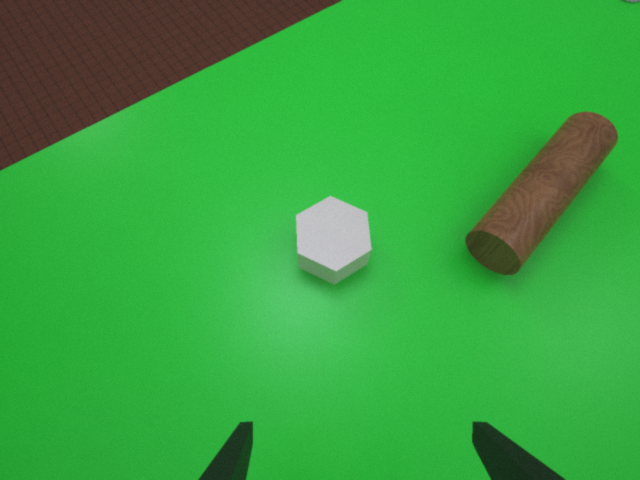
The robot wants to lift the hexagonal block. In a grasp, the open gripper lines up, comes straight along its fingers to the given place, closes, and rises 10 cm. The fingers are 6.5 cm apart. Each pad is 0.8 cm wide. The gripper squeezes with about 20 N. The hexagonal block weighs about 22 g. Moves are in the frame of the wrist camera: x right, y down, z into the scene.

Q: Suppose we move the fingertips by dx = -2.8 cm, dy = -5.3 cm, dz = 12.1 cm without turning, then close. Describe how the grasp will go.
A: A finger hits the hexagonal block on the way in.

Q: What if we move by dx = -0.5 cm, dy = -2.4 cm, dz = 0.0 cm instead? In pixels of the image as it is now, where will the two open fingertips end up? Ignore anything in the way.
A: [237, 349] and [456, 349]

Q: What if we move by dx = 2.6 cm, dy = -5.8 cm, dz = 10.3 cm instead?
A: [332, 237] and [455, 238]
